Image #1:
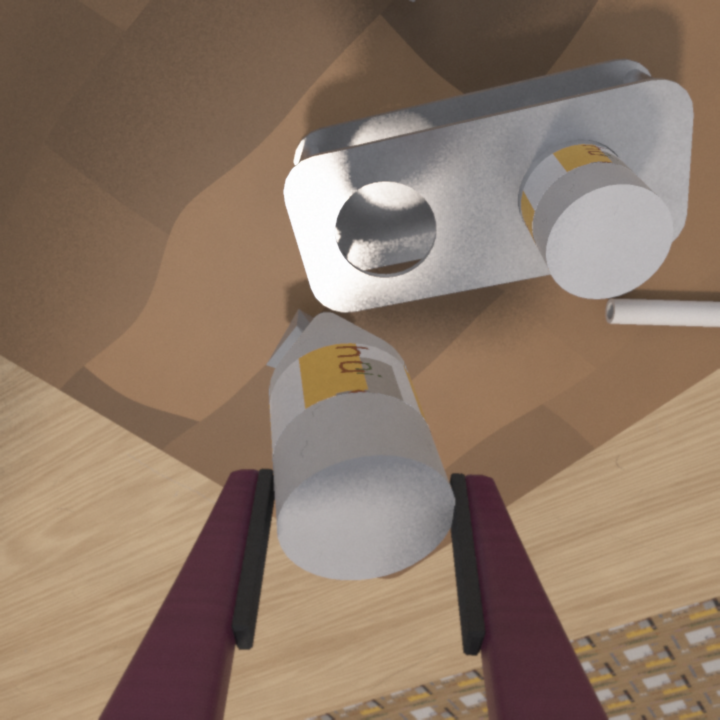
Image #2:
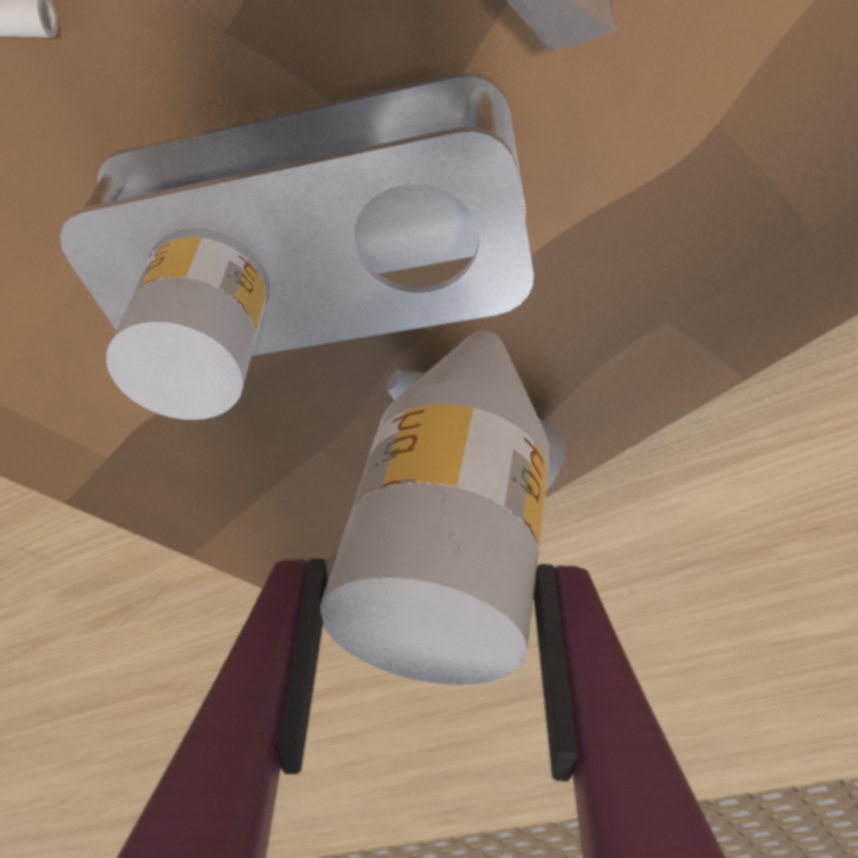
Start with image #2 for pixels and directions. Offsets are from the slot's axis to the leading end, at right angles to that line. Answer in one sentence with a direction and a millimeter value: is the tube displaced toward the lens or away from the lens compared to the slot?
It is displaced 5 mm toward the lens.

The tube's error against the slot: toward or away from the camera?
Toward

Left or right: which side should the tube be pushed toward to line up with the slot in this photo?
left

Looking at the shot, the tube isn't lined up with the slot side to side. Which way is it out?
Right

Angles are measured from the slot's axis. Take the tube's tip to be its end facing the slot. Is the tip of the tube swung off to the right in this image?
Yes.
